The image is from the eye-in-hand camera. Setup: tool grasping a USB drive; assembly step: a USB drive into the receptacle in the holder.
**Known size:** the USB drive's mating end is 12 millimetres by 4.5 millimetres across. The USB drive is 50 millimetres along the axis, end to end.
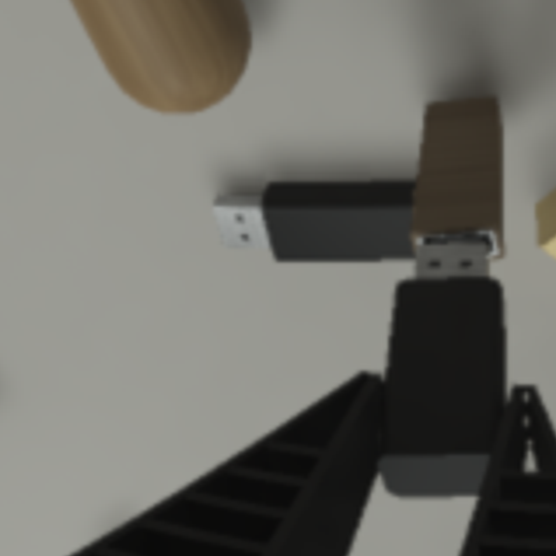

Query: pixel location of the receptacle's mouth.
(457,246)

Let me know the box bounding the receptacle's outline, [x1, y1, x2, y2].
[419, 232, 495, 259]

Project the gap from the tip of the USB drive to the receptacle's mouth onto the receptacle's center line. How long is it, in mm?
2.9 mm

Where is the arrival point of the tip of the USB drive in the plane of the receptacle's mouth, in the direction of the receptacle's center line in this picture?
(453,242)

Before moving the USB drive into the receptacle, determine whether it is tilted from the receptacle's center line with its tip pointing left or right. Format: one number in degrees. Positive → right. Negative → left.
0.5

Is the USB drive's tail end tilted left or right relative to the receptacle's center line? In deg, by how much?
0.5° left

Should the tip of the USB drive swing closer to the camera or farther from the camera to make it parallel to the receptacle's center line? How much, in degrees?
0.6° closer

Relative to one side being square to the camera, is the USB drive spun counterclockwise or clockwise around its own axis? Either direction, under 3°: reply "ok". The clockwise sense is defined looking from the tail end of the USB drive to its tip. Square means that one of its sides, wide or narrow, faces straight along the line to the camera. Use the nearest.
Counterclockwise

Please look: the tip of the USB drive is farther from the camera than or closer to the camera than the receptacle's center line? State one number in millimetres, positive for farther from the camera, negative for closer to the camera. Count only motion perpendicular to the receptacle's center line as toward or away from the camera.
-0.9

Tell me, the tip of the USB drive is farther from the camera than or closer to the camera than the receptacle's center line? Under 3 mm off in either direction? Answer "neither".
neither

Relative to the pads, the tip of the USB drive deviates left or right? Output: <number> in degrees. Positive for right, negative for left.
-8.3

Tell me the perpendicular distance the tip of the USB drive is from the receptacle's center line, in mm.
1.2
